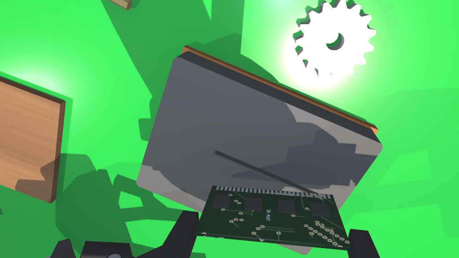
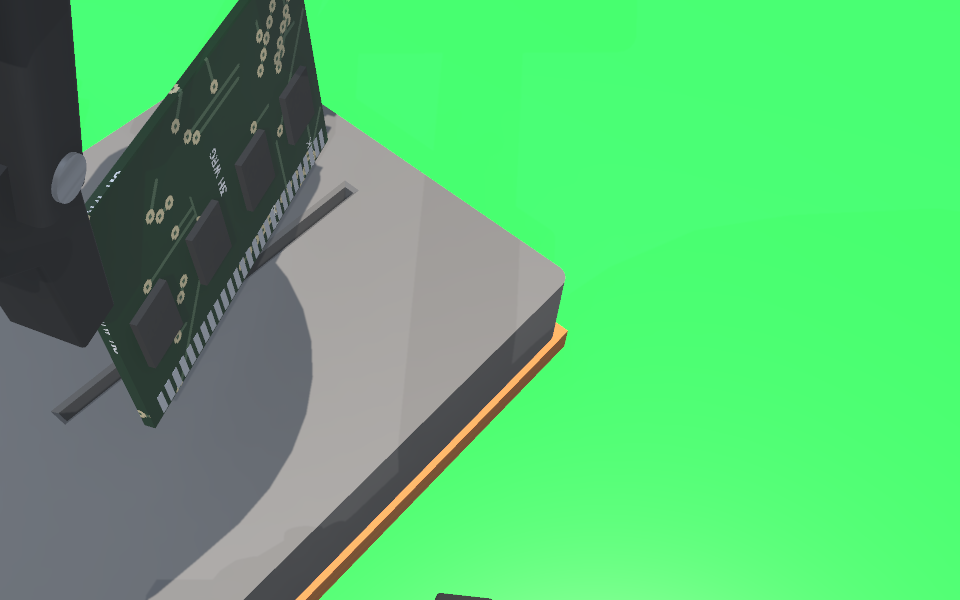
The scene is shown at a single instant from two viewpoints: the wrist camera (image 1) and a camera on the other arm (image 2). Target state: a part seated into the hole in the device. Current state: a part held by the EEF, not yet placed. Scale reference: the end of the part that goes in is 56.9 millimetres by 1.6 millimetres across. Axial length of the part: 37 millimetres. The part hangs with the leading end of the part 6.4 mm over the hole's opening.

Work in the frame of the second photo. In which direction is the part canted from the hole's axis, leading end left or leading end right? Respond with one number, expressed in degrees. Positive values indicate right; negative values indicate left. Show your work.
Leading end at [246, 268]
30 mm back along its center line: [201, 115]
If it were straight, that would be at [219, 124]
The difference has a component of 15.5 px left
At about 8.21 px/mm, that's 15.5 / 8.21 = 1.9 mm
Its back end leans asin(1.9 / 30) = 4° that way, so its leading end points right
Answer: +4
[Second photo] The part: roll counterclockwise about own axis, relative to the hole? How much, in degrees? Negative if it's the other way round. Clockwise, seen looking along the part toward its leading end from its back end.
+21
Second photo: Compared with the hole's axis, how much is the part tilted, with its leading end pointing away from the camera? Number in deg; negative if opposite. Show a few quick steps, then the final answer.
Leading end at [246, 268]
30 mm back along its center line: [201, 115]
If it were straight, that would be at [219, 124]
The difference has a component of 11.7 px farther from the camera
At about 5.77 px/mm, that's 11.7 / 5.77 = 2.0 mm
Its back end leans asin(2.0 / 30) = 4° that way, so its leading end points closer to the camera
Answer: -4
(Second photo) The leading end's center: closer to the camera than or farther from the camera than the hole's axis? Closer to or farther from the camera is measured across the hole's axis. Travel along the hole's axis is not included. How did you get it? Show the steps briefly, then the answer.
The second photo: leading end at [246, 268], hole at [217, 291]
The first photo: leading end at [271, 191], hole at [269, 175]
Let g be the gap along the axis, d the offset away from the second photo's camera, and s the offset to the right in the second photo
s ≈ 4.8 mm
In the second photo it looks 2.4 mm out along the axis: 0.6 g + 0.8 d - 0.02 s = 2.4
In the first photo it looks 7.5 mm out along the axis: 0.53 g - 0.5 d + 0.69 s = 7.5
Solving: g = 6.4 mm, d = -1.6 mm
Answer: Closer
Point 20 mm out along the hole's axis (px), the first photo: [267, 199]
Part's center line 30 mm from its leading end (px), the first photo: [270, 230]
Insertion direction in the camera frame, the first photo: [0.15, -0.40, 0.90]
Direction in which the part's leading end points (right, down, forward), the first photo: [0.13, -0.32, 0.94]
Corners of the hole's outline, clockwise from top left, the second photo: [60, 408], [342, 186], [351, 192], [69, 416]
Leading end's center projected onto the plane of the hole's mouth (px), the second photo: [250, 294]
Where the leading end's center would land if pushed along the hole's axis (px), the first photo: [271, 183]
